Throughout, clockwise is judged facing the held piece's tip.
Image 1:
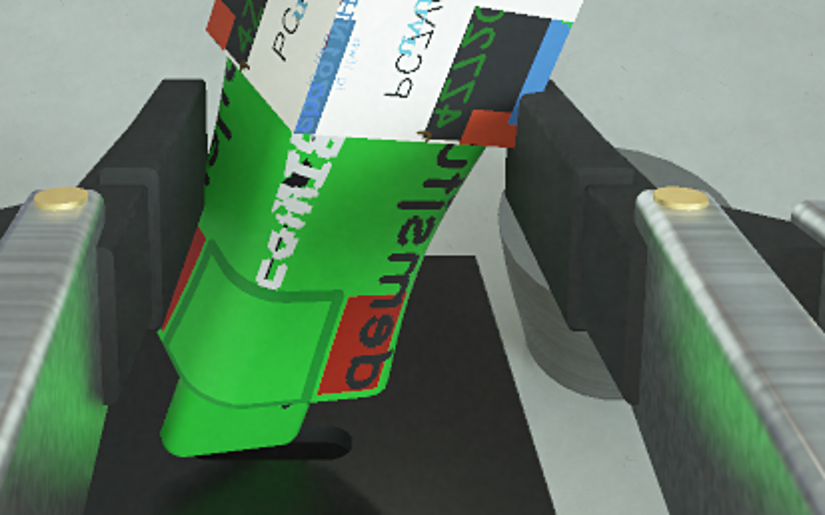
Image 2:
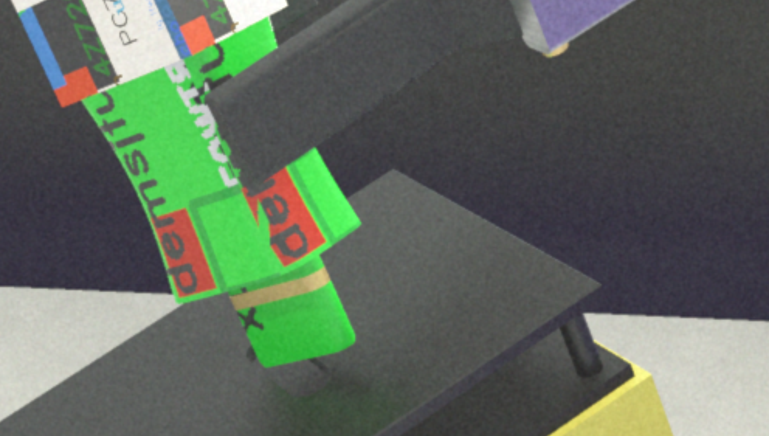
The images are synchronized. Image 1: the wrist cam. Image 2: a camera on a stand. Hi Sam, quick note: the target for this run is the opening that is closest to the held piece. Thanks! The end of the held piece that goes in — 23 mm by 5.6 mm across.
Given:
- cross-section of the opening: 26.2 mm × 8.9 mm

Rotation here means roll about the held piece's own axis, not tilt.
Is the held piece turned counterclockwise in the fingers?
No
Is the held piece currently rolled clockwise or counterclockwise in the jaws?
Clockwise
